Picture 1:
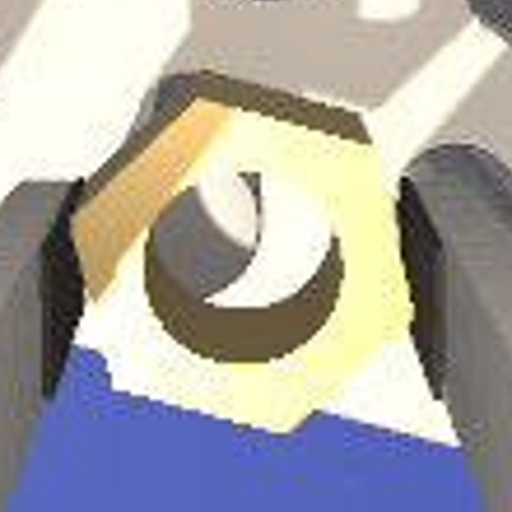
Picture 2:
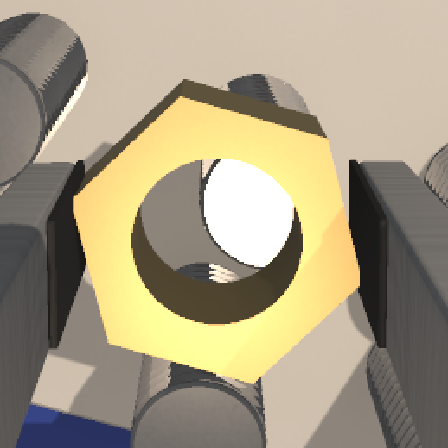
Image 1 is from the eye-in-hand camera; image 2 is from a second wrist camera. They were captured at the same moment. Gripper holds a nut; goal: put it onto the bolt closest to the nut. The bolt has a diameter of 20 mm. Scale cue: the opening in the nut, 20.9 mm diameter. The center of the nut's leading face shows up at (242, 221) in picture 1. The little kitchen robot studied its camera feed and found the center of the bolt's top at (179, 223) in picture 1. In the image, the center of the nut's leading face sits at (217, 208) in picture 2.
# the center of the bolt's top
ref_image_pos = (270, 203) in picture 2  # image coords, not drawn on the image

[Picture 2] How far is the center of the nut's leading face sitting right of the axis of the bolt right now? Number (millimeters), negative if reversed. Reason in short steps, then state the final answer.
Leading end at (217, 208), bolt at (270, 203)
Gap along the axis ≈ 0.7 mm
Pushed straight on, it lands at (217, 207)
Its miss has a component of 52.9 px left
Scale that way ≈ 7.31 px/mm
Offset = 52.9 / 7.31 = 7.2 mm
Final answer: -7.2
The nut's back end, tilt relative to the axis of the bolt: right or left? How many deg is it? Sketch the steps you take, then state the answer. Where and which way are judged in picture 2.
Leading end at (217, 208)
10 mm back along its center line: (217, 227)
If it were straight, that would be at (217, 229)
The difference has a component of 0.1 px right
At about 7.82 px/mm, that's 0.1 / 7.82 = 0.0 mm
Its back end leans asin(0.0 / 10) = 0° that way
Final answer: 0°
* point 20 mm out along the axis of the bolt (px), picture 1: (170, 275)
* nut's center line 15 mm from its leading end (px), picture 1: (242, 263)
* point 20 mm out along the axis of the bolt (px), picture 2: (277, 248)
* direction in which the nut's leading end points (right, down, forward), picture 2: [0.01, -0.10, 0.99]
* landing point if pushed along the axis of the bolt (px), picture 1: (242, 219)
